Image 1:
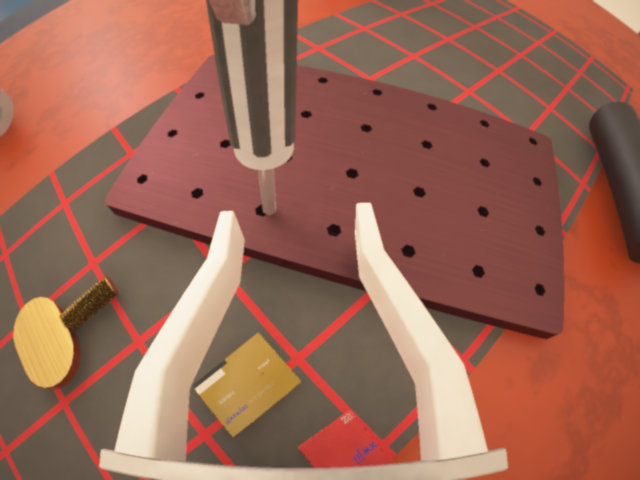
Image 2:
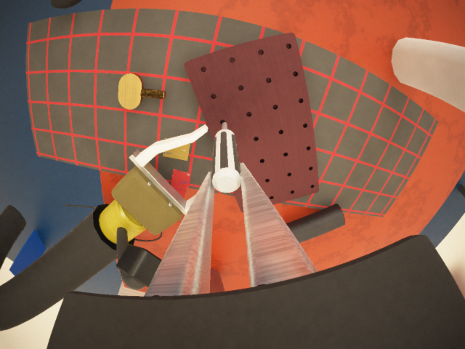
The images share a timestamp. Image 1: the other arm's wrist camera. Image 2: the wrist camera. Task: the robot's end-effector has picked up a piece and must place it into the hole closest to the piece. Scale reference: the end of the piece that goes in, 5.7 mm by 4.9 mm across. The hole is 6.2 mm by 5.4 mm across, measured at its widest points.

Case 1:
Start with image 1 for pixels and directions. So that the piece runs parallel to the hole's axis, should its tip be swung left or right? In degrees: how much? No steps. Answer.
right, 2.0°
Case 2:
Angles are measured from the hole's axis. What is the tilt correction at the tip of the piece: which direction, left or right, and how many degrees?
Right, 2.0°
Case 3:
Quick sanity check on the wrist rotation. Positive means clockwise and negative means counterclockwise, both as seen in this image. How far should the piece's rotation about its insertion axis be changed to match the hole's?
-16.0°
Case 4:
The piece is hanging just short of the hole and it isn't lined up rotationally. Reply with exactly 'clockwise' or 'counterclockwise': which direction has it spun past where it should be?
clockwise
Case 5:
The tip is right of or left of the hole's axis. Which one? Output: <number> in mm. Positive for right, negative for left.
3
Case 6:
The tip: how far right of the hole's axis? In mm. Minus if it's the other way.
3
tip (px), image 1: (269, 209)
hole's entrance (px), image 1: (262, 210)
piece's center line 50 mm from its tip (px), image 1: (261, 119)
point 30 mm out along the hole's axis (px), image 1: (252, 163)
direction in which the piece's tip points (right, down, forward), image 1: [-0.04, 0.46, 0.89]
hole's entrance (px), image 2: (222, 122)
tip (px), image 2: (224, 124)
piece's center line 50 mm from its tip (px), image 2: (225, 144)
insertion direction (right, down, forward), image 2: [-0.02, -0.55, 0.84]
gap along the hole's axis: 0 mm
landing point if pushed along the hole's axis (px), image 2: (224, 124)
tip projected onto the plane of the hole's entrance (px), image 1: (269, 210)
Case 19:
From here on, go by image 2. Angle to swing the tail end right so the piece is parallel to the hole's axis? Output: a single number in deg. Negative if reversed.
-1.5
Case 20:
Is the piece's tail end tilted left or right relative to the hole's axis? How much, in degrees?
right, 1.5°
